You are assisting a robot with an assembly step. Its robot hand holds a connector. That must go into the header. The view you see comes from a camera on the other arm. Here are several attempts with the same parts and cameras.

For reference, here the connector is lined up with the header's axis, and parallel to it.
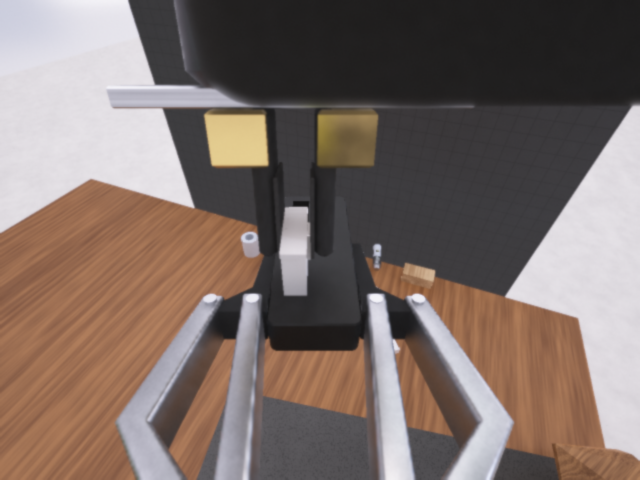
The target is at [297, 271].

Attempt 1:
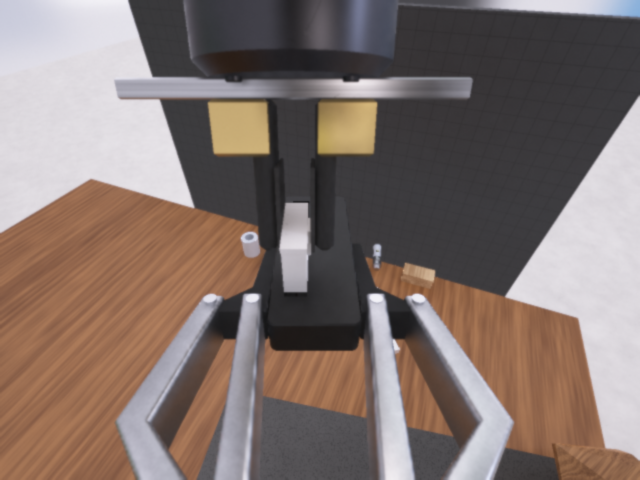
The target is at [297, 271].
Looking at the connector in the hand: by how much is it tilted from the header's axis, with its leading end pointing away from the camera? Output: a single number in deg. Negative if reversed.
0

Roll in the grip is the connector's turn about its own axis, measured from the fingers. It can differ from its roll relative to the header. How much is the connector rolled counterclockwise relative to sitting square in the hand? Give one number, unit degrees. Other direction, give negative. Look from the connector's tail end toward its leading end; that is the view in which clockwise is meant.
0

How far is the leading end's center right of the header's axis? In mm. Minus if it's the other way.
0

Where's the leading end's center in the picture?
[297, 267]

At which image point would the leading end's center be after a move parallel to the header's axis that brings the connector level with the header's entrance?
[297, 271]

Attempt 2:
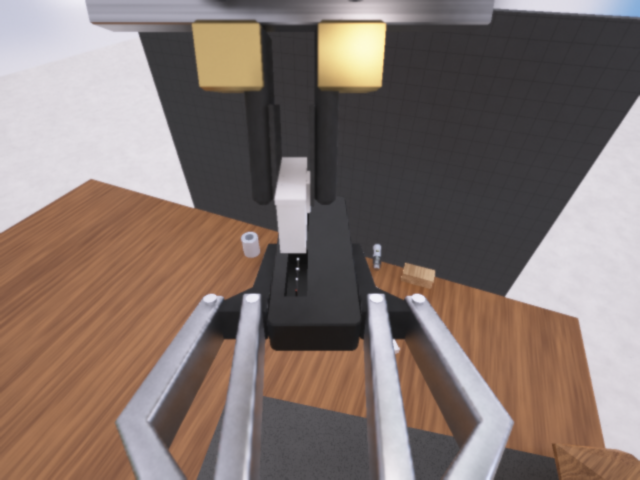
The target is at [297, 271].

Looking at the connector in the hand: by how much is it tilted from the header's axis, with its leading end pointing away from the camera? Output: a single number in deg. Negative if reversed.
0

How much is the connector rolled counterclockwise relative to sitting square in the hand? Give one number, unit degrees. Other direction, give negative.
0

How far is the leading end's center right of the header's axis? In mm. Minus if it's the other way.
0

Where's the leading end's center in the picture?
[295, 229]

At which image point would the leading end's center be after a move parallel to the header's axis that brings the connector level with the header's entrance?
[297, 271]

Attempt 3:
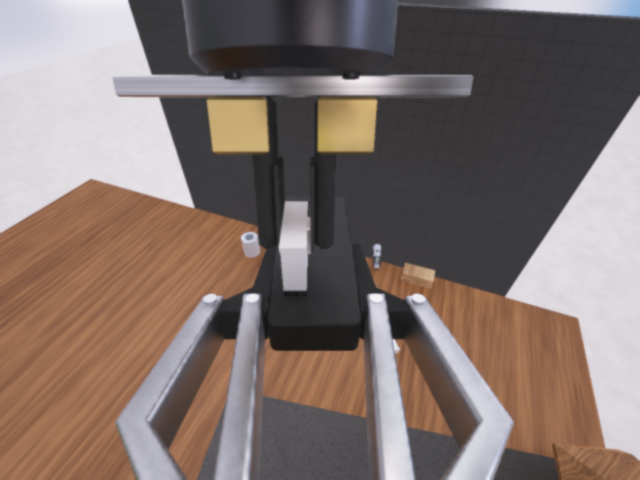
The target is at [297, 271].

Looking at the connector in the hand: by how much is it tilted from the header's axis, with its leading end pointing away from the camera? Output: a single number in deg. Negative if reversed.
0

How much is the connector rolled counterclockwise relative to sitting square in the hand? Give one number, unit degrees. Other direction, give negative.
0

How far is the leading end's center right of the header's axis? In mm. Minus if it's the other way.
0

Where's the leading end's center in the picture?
[296, 266]

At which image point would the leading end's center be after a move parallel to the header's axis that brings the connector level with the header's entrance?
[297, 271]

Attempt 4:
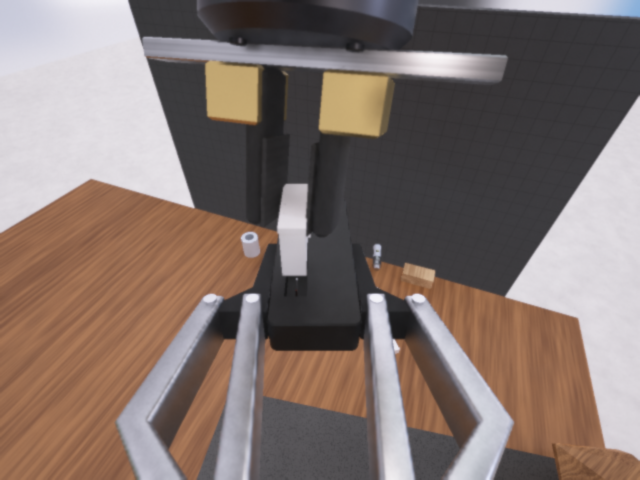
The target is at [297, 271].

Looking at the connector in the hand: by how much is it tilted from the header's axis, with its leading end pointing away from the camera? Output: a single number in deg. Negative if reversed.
0

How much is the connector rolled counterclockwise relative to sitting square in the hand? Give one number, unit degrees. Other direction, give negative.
18

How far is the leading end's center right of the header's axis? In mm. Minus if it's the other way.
0

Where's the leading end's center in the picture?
[296, 251]

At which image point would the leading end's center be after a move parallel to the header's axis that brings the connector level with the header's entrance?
[297, 271]

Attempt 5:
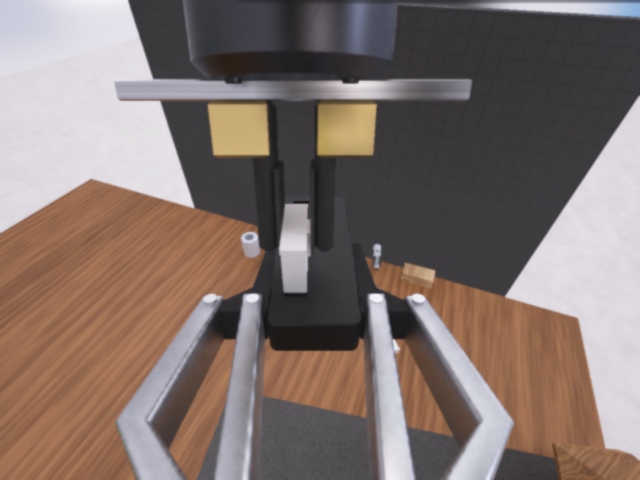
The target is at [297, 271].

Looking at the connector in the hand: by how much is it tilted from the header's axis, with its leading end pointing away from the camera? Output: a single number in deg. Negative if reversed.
0

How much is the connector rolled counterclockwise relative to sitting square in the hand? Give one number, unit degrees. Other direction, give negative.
0

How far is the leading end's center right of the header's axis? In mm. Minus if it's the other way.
0

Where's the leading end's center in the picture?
[296, 268]

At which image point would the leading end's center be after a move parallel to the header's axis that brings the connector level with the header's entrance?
[297, 271]

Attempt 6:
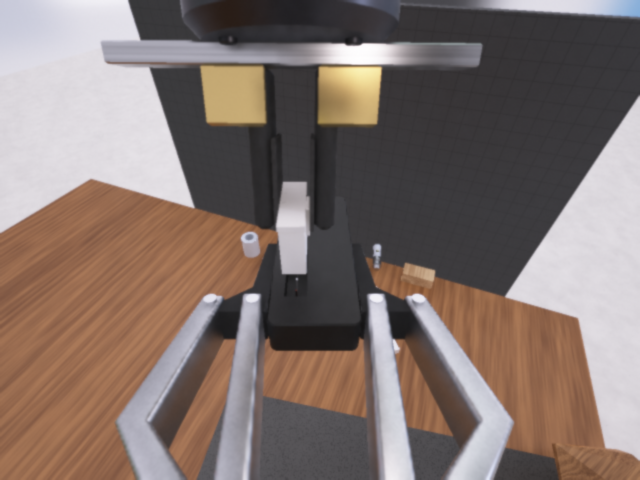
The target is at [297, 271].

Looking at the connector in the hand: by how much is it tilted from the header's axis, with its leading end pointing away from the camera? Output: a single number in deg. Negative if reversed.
0

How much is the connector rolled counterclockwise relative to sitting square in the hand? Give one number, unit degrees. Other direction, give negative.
0

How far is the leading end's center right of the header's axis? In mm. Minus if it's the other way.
0

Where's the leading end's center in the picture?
[295, 249]

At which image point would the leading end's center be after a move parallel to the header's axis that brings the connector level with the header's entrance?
[296, 271]

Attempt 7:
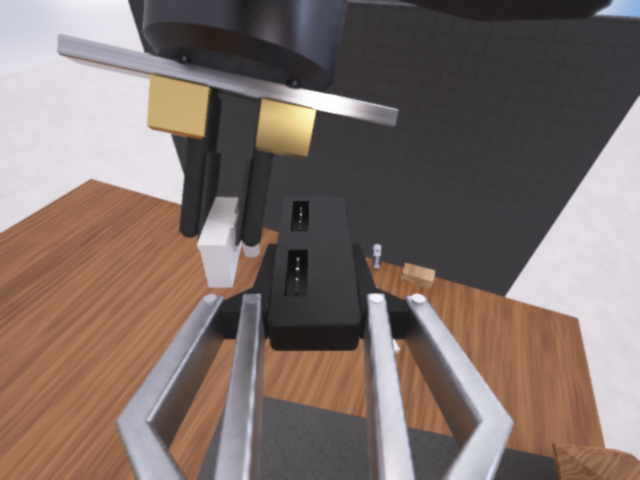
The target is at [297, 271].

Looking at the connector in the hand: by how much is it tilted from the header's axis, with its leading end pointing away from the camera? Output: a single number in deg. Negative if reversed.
2

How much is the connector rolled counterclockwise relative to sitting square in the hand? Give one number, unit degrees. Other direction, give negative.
1

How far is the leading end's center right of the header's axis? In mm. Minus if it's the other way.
-27

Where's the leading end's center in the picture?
[227, 262]

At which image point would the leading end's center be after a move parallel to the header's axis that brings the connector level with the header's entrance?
[229, 271]
